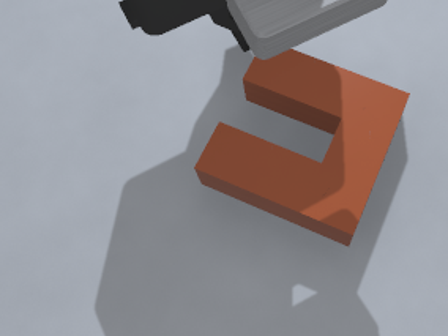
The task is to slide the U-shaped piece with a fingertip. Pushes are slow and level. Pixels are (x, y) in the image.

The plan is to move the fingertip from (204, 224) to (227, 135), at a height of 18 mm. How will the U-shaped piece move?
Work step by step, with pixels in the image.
In the image, it goes mostly up.
The center of mass is at (312, 141).
The push's line passes left of the center of mass.
Pushing up, left of the center of mass, turns it clockwise.
Answer: It slides, and turns clockwise by about 30° (seen from above).
